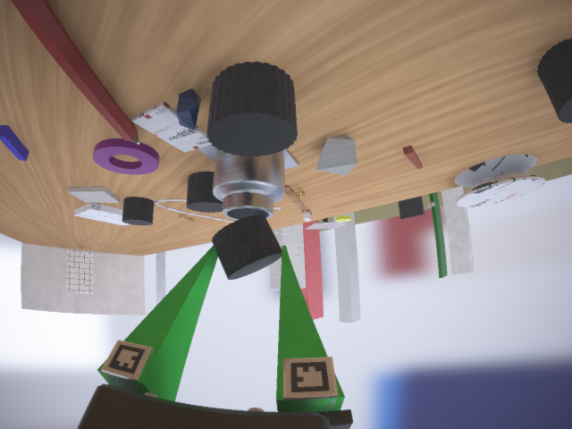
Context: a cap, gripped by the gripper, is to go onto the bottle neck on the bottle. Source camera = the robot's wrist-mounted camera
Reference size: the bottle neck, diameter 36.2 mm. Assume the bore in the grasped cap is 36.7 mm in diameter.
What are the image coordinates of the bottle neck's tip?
(247, 214)
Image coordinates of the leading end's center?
(239, 230)
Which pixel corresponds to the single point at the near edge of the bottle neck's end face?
(248, 207)
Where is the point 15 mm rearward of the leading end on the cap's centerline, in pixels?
(247, 249)
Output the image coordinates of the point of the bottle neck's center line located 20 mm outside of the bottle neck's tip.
(247, 242)
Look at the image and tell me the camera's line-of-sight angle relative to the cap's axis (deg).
72
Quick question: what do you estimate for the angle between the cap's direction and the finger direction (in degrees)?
53
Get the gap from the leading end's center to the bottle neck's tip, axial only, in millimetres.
11.1
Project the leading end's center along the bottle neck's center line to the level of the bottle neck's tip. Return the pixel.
(239, 214)
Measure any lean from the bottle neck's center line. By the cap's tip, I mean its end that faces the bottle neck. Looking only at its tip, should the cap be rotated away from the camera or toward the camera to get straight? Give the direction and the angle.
Toward the camera, 6°
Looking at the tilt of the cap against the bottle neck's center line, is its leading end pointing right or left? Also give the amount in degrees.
25 deg left
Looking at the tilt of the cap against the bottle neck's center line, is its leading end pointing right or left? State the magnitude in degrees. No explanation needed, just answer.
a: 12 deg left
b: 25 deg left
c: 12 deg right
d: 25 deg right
b
